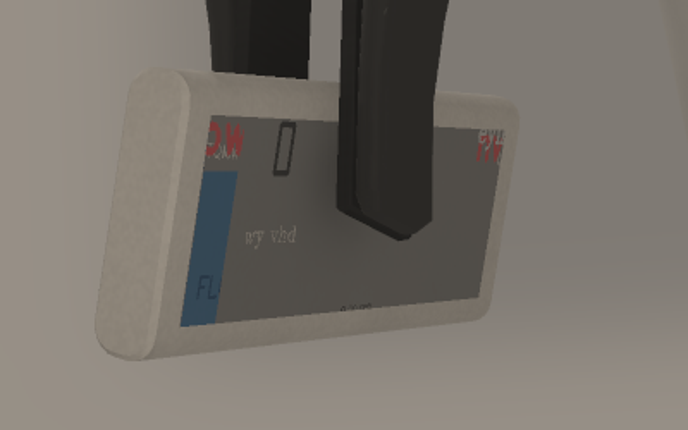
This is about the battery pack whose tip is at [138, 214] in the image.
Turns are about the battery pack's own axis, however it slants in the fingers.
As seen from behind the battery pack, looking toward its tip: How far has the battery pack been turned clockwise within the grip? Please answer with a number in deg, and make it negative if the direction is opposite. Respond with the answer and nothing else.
-19
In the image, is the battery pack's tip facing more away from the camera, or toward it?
toward
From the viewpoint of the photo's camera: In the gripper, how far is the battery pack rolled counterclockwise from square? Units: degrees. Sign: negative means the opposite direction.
-19
